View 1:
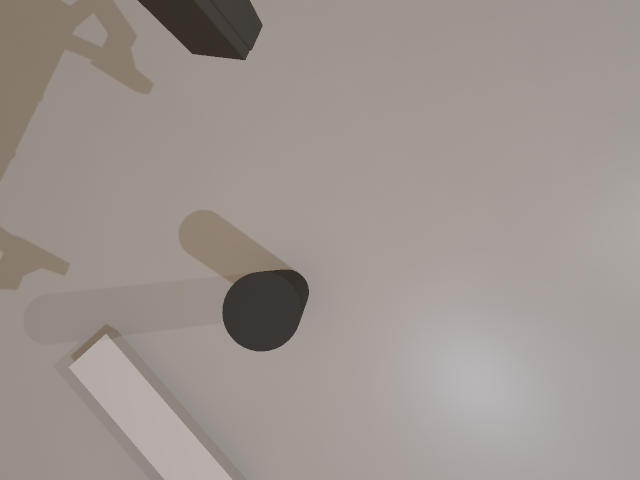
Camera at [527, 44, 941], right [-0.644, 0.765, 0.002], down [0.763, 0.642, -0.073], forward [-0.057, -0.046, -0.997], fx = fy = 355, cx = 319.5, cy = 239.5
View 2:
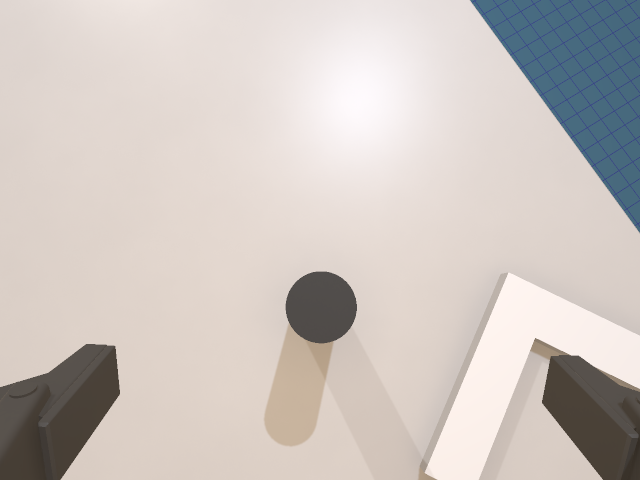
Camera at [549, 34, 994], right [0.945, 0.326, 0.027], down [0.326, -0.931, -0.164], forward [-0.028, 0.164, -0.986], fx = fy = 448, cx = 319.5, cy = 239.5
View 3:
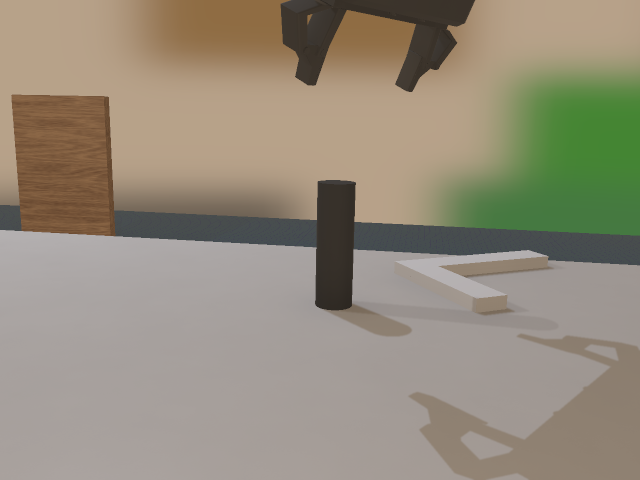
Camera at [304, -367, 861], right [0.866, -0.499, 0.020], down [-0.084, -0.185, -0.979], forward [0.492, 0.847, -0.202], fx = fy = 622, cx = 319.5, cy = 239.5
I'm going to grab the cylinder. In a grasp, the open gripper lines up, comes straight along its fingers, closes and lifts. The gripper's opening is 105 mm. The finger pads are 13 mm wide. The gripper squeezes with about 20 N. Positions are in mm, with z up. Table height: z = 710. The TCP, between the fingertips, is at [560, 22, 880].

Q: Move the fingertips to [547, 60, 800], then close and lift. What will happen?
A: It slips out as the fingers close.

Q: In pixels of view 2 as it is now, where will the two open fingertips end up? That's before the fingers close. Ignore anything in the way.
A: [202, 250] and [442, 257]

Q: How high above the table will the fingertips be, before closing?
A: 90 mm

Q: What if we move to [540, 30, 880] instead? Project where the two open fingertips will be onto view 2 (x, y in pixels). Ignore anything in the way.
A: [55, 308] and [475, 319]

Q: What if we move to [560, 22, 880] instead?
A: [117, 369] and [543, 378]

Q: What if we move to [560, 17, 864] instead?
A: [135, 379] and [511, 387]
